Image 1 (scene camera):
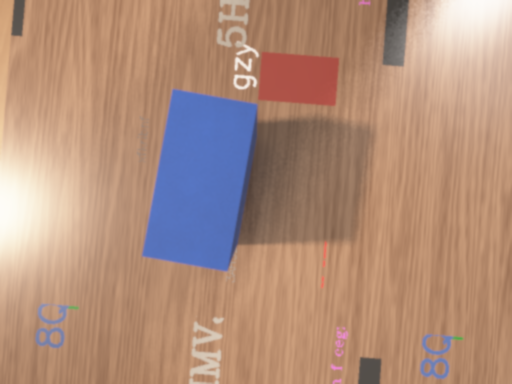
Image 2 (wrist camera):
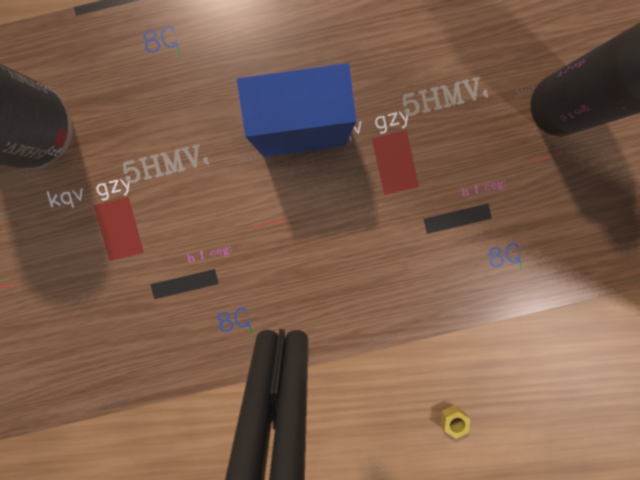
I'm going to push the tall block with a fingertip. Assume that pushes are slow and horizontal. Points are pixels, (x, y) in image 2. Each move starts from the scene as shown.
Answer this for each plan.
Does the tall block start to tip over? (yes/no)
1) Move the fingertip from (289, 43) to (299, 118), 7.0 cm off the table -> yes
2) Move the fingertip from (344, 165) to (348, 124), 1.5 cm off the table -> no
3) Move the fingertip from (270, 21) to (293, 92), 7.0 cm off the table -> yes
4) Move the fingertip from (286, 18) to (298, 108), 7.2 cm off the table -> yes
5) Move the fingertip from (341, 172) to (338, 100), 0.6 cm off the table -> no
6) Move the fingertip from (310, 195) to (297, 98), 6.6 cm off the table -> yes
